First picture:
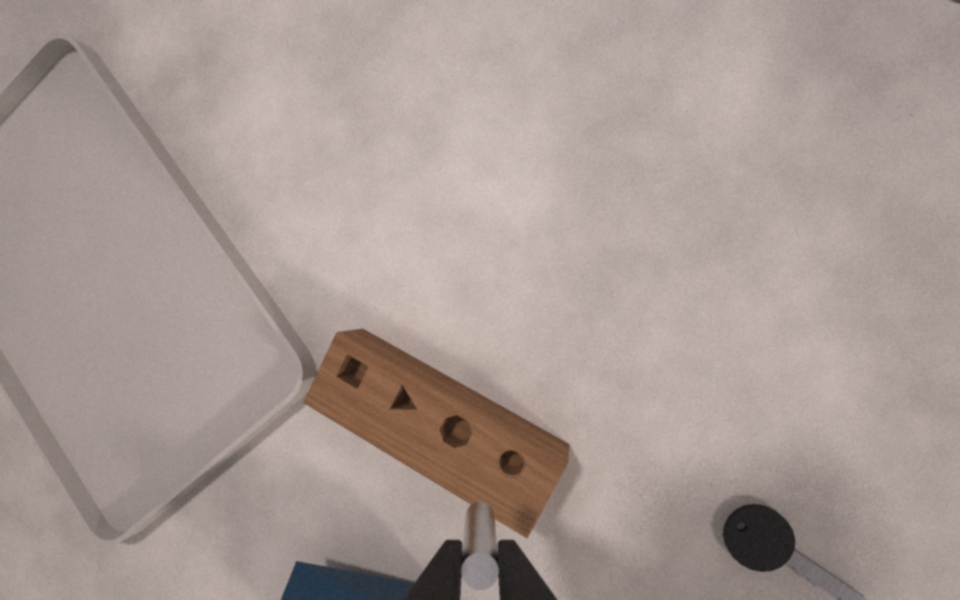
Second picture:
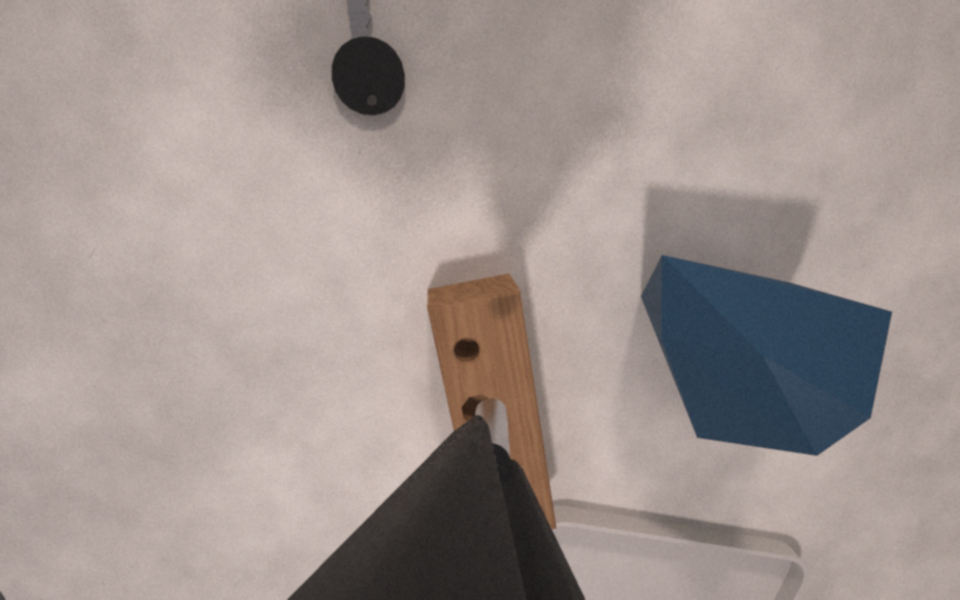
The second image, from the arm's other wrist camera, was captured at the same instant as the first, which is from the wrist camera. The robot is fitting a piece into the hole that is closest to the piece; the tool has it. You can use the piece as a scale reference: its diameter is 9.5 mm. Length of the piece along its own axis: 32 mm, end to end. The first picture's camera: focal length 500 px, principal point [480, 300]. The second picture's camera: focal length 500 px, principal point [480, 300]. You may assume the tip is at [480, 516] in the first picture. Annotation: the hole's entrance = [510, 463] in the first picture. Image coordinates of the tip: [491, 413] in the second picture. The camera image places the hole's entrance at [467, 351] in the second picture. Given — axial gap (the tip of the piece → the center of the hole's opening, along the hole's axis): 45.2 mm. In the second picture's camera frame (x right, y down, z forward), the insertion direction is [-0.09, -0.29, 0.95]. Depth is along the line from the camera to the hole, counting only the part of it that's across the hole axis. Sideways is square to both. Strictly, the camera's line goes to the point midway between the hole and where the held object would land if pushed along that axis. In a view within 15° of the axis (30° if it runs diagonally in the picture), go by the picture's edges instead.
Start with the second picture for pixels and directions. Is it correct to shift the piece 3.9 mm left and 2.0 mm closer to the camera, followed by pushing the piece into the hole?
No. Swing the piece's rear end 5° right and 10° farther from the camera, pivoting on its tip. Then make that move, and guide it straight in.
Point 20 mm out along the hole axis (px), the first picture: [503, 481]
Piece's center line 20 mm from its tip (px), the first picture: [480, 548]
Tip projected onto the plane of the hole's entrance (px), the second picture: [477, 354]
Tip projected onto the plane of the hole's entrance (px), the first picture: [502, 469]
